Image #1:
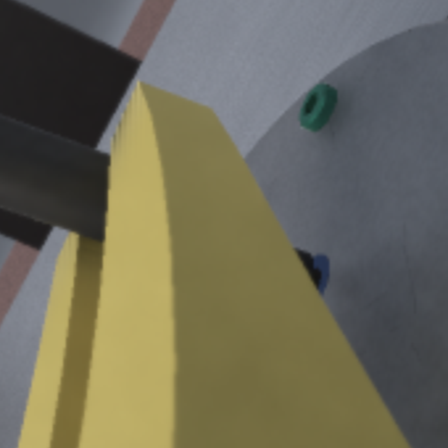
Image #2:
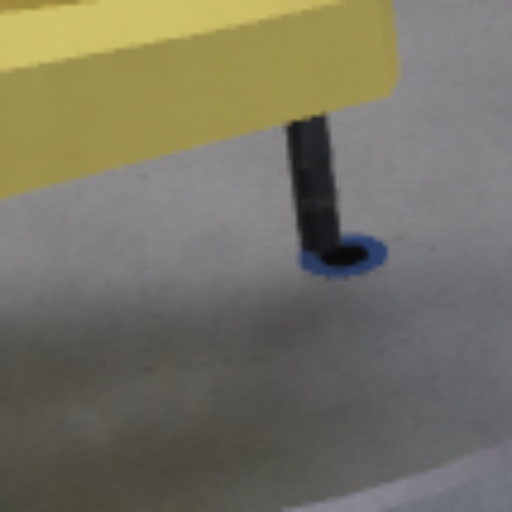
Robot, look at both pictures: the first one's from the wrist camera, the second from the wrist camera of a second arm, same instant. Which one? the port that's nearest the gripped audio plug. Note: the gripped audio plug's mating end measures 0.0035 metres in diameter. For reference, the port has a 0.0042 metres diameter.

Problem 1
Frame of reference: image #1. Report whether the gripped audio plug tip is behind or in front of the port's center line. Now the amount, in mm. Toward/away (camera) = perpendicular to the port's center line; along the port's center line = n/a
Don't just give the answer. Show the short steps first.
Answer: Image #1: tip at [308, 269], port at [310, 285]
Image #2: tip at [321, 249], port at [343, 255]
Let g be the gap along the axis, d the offset away from image #1's camera, and s the offset downward in image #1
s ≈ -1.5 mm
In image #1 it looks 0.9 mm out along the axis: 0.91 g + 0.42 d = 0.9
In image #2 it looks -1.7 mm across the axis (right is positive): 0.77 d - 0.64 s = -1.7
Solving: g = 2.6 mm, d = -3.5 mm
So: 3.5 mm in front
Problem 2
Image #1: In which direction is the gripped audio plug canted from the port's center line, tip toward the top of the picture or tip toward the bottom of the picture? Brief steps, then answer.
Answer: Tip at [308, 269]
30 mm back along its center line: [49, 178]
If it were straight, that would be at [59, 156]
The difference has a component of 23.8 px toward the bottom of the picture
At about 9.75 px/mm, that's 23.8 / 9.75 = 2.4 mm
Its tail end leans asin(2.4 / 30) = 5° that way, so its tip points toward the top of the picture
So: up
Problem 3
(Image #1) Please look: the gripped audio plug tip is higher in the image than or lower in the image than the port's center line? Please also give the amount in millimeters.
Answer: 1.5 mm higher
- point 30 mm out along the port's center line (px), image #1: [70, 177]
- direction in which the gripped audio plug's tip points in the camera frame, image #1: [0.92, 0.34, 0.17]
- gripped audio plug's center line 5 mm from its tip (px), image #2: [314, 192]
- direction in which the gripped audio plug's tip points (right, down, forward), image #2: [0.03, 0.90, 0.44]
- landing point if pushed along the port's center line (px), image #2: [324, 276]
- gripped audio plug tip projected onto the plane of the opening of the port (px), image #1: [328, 278]
